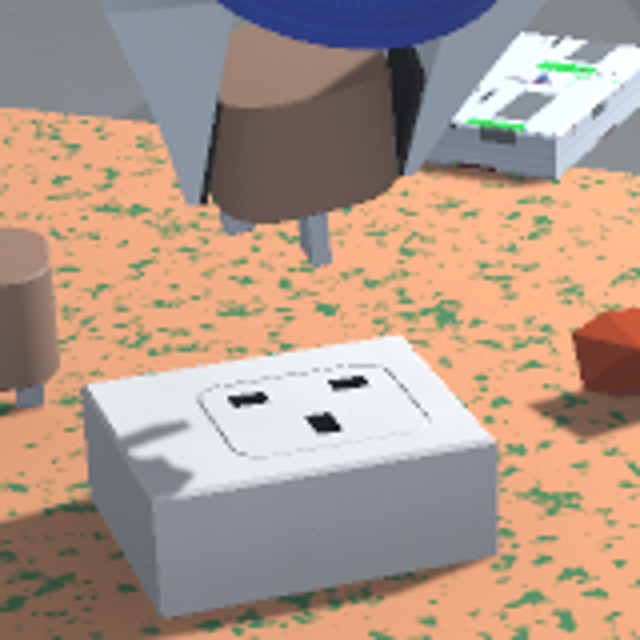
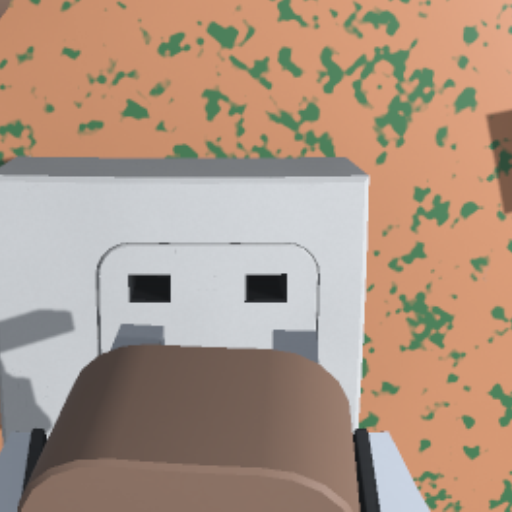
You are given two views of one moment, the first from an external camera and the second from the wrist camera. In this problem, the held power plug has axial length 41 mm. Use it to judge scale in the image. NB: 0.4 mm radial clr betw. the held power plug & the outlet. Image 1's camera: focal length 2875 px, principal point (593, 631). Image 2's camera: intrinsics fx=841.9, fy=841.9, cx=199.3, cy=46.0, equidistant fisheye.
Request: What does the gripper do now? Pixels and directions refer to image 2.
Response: Tilt the held power plug's tail end 6 degrees right and 8 degrees to the near side, pivoting on its leading end. Move the held power plug 1.4 mm left and 3.7 mm to the far side. Then push it straight in.
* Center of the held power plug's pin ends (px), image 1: (305, 239)
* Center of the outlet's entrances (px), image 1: (312, 409)
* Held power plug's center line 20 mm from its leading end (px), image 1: (295, 153)
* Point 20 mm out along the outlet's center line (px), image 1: (308, 320)
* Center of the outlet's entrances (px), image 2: (207, 335)
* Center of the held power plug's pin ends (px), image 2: (218, 392)
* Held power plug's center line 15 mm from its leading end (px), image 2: (209, 450)
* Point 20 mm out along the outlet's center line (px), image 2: (208, 375)
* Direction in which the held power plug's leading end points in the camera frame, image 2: [0.10, -0.16, 0.98]
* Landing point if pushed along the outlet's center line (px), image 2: (214, 317)
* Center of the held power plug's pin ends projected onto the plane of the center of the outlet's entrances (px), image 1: (312, 401)
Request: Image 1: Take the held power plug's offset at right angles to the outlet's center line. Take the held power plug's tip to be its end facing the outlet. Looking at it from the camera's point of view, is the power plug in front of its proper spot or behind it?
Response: behind
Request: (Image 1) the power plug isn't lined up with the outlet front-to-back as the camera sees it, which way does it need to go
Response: forward, toward the camera
